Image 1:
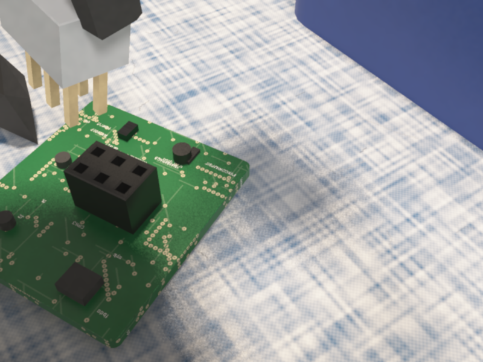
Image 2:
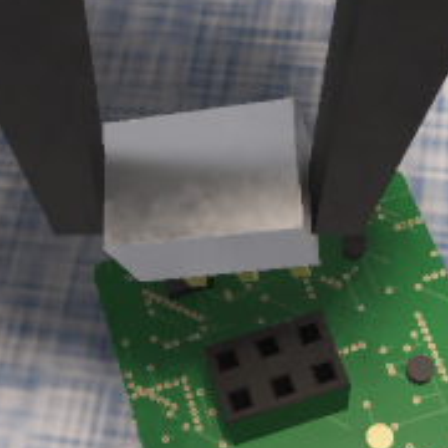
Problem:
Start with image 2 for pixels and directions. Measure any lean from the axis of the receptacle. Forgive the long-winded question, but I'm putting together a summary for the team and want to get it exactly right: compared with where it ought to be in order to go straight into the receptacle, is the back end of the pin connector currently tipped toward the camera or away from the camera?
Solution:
Toward
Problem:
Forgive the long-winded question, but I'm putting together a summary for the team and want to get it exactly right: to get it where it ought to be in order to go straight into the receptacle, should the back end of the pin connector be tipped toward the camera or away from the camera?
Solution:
Away
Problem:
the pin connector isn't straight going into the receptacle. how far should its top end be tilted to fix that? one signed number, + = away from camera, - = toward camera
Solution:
+6.4°
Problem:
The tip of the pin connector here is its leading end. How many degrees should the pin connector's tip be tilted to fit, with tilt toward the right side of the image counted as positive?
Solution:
-8.5°
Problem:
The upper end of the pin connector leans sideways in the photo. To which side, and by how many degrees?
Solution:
Left, 8.5°
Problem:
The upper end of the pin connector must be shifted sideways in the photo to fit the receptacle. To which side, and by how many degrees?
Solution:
Right, 8.5°
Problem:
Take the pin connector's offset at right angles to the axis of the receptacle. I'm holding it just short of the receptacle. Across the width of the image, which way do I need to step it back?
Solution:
To the right.
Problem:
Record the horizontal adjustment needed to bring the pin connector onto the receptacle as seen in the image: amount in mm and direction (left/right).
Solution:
2 mm right
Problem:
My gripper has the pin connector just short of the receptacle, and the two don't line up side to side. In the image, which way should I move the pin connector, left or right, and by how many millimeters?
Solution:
Right, 2 mm
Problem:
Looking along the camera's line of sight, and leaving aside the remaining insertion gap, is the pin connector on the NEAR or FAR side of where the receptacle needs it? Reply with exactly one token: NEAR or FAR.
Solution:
FAR
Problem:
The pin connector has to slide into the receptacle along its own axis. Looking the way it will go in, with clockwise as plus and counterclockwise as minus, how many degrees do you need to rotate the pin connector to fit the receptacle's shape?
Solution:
-16.6°
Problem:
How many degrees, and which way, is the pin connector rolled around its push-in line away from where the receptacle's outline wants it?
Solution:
16.6° clockwise.
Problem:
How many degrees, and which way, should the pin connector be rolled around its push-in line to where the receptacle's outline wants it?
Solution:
16.6° counterclockwise.
